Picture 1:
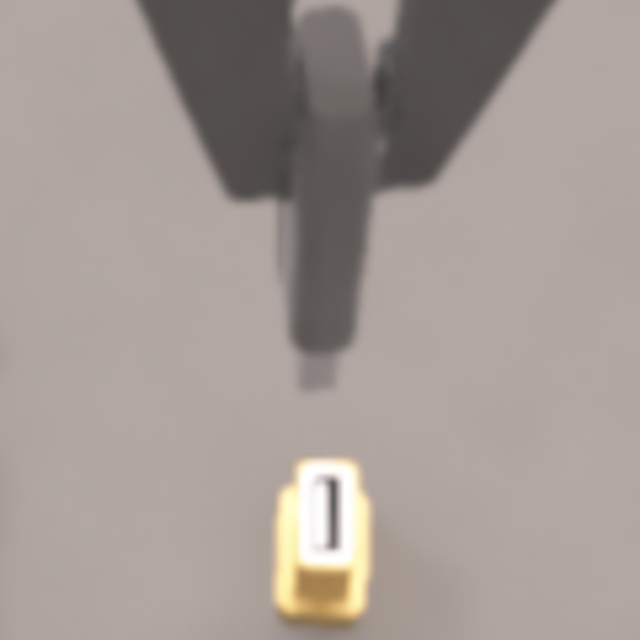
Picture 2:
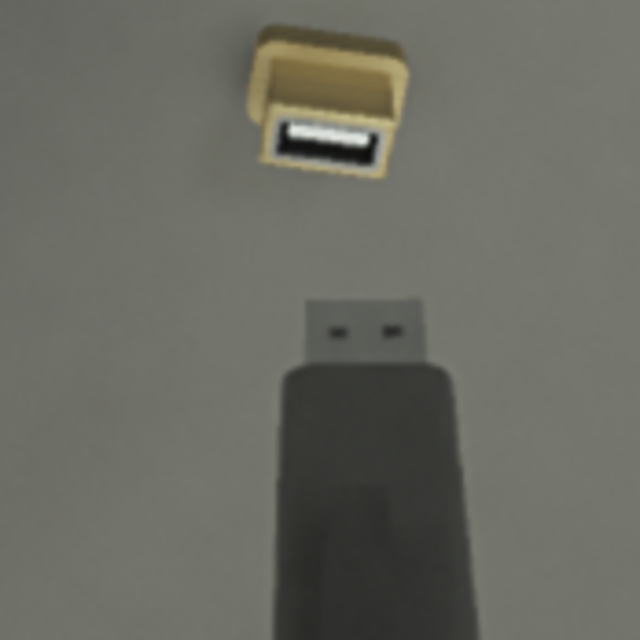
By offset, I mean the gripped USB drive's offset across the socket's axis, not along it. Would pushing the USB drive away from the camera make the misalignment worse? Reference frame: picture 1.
Yes

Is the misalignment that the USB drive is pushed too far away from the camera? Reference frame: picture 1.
Yes

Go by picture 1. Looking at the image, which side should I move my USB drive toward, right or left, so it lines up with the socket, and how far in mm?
Right, 4.4 mm

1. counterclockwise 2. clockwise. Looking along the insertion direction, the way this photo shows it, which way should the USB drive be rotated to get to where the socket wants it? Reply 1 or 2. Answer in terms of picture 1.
2

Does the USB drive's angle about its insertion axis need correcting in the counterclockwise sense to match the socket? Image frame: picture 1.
No.
